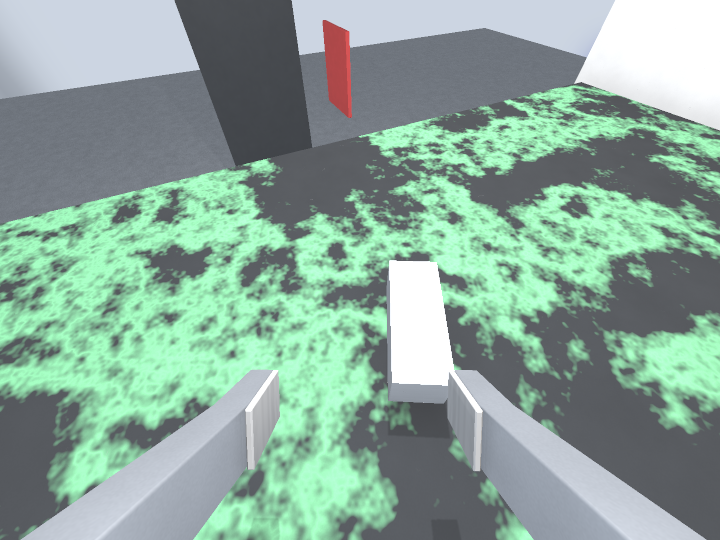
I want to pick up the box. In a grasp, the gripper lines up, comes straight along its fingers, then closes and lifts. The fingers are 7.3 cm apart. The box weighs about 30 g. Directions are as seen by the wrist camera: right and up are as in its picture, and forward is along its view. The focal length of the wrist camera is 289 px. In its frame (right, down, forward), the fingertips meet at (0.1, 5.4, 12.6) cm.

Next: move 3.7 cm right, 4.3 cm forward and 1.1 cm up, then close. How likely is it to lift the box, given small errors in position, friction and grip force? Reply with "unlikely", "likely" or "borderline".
unlikely

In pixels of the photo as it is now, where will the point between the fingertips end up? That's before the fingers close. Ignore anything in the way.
(425, 342)

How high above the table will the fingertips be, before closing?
4.7 cm
